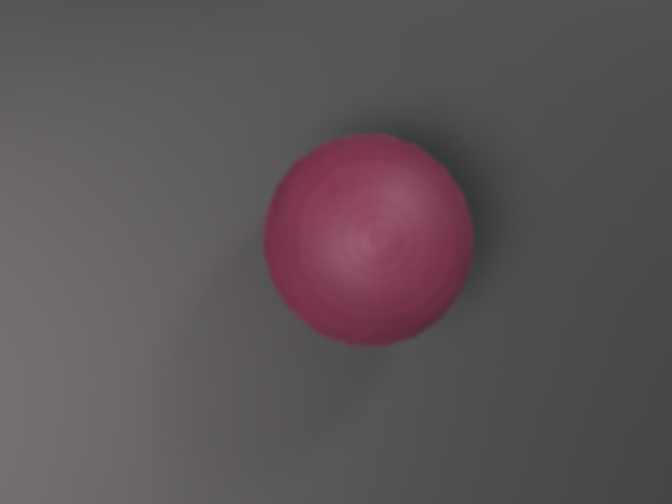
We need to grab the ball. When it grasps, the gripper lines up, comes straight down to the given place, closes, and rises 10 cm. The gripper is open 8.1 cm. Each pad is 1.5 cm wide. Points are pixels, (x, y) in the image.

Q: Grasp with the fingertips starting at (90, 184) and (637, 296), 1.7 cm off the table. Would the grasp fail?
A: No.
